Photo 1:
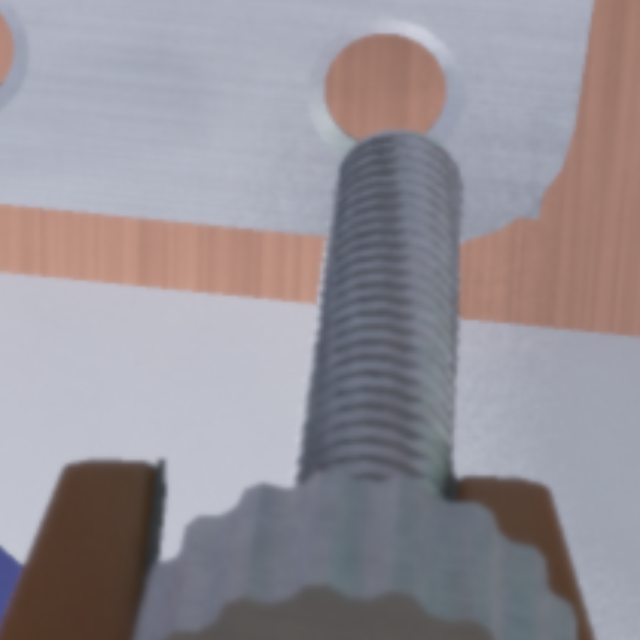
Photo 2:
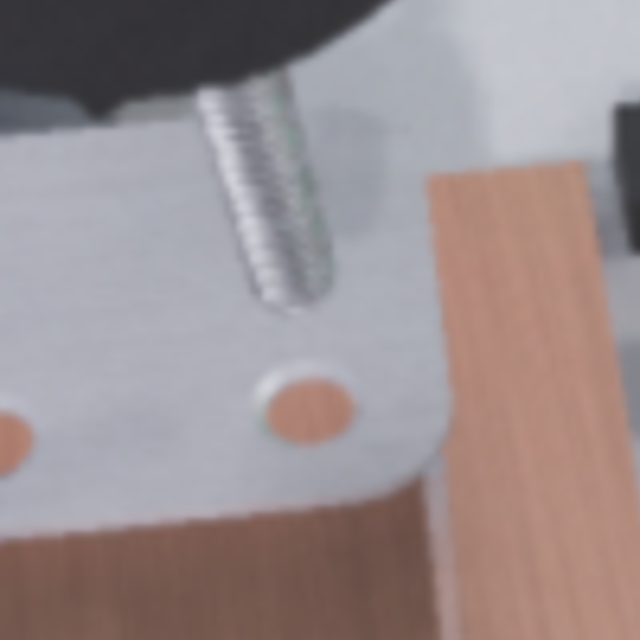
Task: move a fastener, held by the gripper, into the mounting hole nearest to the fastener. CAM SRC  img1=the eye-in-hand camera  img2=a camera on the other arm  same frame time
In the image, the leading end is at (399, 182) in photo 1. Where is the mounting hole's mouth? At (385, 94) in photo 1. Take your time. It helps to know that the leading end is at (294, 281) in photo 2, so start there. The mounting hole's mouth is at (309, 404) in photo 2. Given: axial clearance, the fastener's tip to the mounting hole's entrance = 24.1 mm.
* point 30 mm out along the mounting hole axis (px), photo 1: (390, 208)
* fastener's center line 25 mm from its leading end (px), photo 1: (385, 333)
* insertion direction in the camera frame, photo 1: [0.02, -0.30, 0.95]
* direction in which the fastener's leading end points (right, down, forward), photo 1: [0.09, -0.41, 0.91]
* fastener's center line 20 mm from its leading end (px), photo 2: (268, 184)
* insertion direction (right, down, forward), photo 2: [0.02, 0.51, 0.86]
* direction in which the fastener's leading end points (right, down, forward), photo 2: [0.05, 0.38, 0.92]
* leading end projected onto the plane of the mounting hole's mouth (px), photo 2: (315, 402)
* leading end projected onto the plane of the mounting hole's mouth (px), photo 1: (394, 93)

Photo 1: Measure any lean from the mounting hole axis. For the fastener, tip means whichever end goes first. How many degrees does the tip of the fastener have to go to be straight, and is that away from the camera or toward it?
7°, away from the camera

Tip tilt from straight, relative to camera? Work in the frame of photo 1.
7° toward the camera.

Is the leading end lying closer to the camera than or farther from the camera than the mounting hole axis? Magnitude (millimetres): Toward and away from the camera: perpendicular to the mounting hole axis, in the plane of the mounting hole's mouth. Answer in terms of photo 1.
0 mm

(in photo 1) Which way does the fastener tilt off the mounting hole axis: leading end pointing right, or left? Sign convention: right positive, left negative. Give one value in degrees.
+4

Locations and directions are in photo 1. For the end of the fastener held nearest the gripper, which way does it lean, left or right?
left

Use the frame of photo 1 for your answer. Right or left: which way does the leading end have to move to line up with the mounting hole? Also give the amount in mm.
1 mm left

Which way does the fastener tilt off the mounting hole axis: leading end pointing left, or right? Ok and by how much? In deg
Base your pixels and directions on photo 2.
3° right

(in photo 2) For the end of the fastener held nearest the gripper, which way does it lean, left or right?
left
